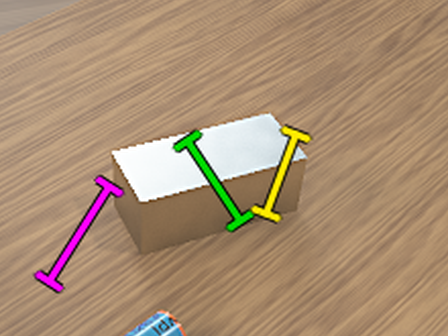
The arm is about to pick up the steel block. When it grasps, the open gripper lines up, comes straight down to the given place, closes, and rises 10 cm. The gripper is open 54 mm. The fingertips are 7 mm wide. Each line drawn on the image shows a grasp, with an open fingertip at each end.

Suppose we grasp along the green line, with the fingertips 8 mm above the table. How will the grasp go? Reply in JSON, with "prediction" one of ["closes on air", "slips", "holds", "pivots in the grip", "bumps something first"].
{"prediction": "holds"}
